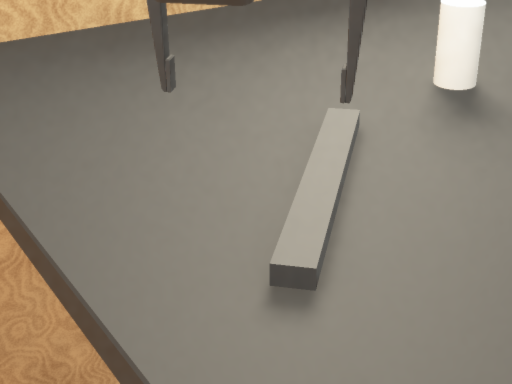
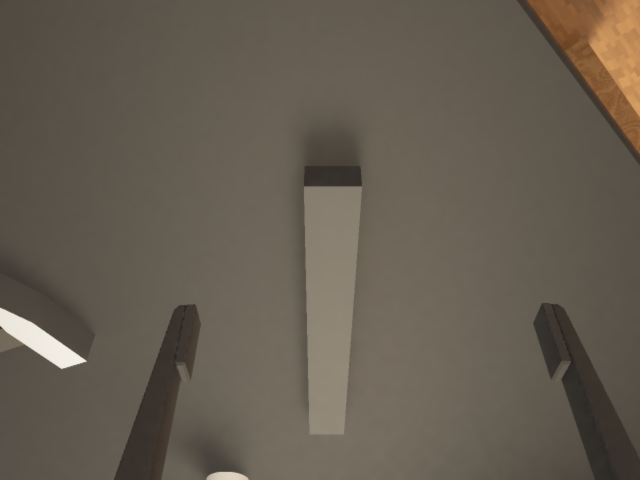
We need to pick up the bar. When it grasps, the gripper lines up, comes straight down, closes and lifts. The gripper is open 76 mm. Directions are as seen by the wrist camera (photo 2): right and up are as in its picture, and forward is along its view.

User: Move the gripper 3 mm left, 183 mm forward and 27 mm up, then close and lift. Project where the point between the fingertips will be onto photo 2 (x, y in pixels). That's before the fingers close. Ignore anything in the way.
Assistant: (334, 220)

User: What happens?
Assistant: It's held firmly, and lifts cleanly.
